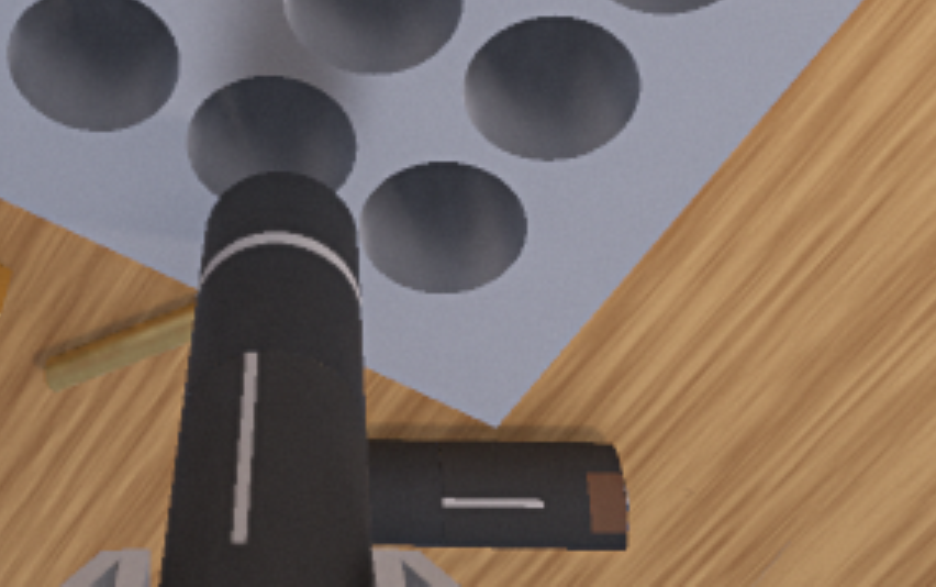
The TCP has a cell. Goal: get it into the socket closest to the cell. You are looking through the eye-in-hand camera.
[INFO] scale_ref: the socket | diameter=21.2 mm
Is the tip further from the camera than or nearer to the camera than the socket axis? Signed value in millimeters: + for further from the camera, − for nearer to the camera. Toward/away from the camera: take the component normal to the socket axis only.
6
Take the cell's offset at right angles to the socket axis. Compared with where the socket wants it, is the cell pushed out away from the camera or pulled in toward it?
Pushed out
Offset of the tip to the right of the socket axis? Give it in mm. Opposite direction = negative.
2
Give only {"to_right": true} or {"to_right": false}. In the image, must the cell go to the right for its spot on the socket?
{"to_right": false}
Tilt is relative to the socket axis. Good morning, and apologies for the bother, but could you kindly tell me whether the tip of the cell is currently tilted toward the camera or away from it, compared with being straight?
Away
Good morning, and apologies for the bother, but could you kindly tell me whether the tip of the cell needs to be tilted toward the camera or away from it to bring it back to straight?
Toward
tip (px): (281, 238)
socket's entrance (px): (271, 146)
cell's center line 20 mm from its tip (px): (275, 368)
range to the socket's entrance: 17.1 cm
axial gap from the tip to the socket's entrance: 8 mm
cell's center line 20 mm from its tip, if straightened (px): (276, 390)
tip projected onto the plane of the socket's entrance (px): (283, 186)
